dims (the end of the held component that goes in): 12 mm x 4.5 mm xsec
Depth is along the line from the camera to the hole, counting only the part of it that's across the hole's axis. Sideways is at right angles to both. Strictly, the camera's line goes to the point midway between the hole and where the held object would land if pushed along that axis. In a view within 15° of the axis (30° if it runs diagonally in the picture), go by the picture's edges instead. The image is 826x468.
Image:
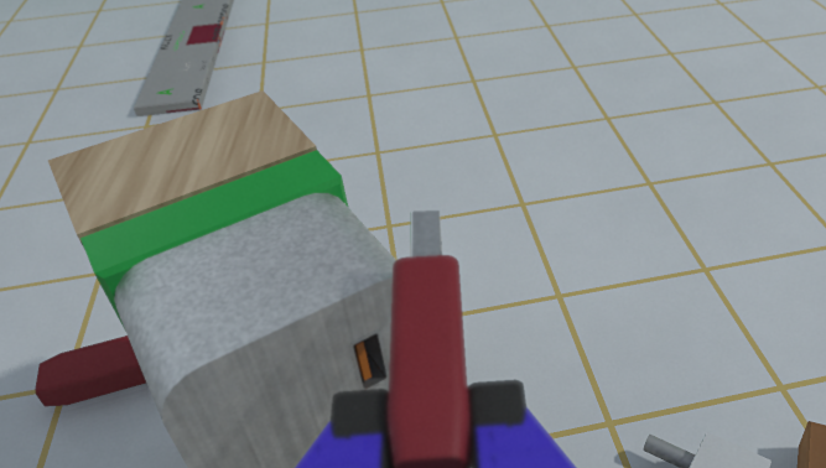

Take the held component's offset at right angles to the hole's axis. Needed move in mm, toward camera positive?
-17.7 mm
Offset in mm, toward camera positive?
17.7 mm
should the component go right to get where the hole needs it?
no
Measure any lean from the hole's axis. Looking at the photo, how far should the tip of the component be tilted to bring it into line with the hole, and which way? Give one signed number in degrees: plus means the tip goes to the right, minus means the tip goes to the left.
-28.7°
